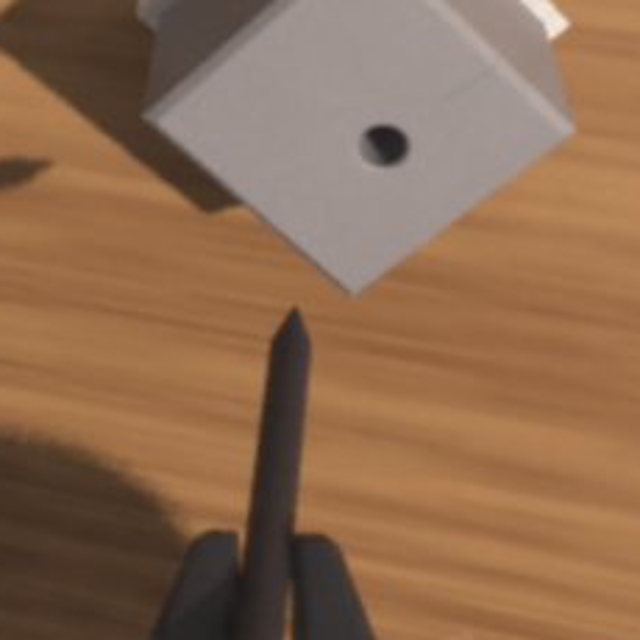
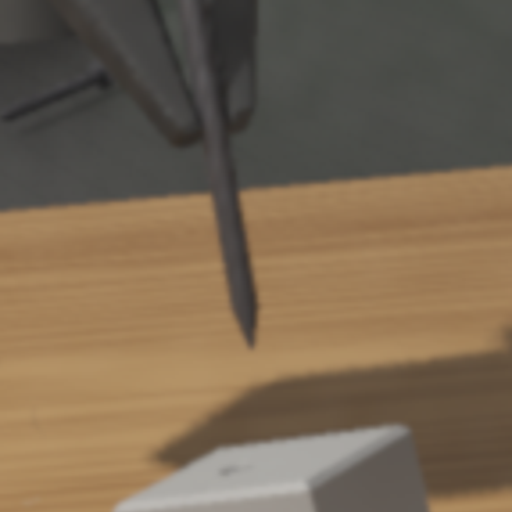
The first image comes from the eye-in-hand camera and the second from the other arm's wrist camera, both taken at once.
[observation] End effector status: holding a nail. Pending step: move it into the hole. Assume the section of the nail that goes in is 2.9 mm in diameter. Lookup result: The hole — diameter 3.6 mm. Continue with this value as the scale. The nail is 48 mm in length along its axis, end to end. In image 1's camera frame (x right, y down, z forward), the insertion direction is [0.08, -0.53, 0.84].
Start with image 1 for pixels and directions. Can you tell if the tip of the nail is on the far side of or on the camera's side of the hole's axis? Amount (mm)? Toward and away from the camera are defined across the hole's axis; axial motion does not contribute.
6.8 mm to the far side

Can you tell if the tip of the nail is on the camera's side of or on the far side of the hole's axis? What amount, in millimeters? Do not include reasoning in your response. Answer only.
6.8 mm to the far side

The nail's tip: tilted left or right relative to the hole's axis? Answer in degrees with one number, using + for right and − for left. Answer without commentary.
+4

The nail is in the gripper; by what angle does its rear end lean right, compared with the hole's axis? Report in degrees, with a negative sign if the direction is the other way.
-4

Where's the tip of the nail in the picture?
(295, 308)

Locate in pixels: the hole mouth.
(382, 148)

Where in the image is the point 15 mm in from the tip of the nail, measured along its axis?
(279, 452)

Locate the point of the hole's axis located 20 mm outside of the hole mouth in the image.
(397, 314)

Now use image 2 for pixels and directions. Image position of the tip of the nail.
(252, 350)

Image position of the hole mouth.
(237, 467)

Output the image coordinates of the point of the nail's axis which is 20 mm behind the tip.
(218, 157)

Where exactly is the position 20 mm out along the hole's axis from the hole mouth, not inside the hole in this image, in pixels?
(190, 275)

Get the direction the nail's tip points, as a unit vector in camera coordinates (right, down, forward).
[0.19, 0.97, 0.11]

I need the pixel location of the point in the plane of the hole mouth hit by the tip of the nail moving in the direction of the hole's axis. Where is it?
(275, 443)

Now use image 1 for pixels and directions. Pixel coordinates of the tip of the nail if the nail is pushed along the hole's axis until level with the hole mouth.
(295, 228)

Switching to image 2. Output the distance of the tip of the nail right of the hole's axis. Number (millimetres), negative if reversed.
+4.2
